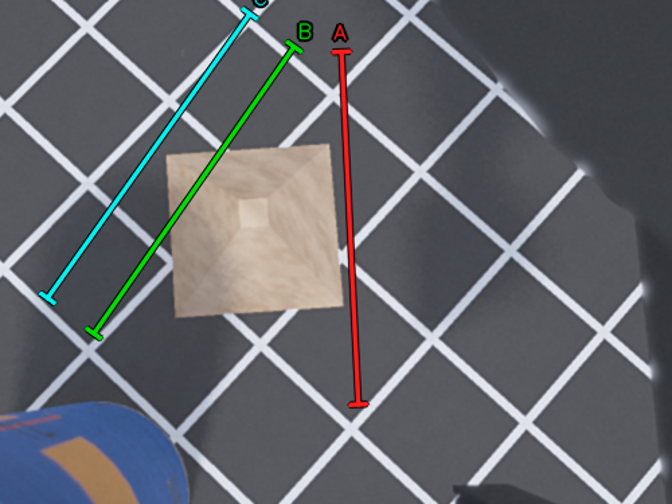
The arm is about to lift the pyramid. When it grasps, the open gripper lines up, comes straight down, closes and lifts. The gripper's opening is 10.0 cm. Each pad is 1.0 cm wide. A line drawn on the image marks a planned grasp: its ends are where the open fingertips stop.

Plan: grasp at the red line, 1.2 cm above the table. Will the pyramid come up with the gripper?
No.
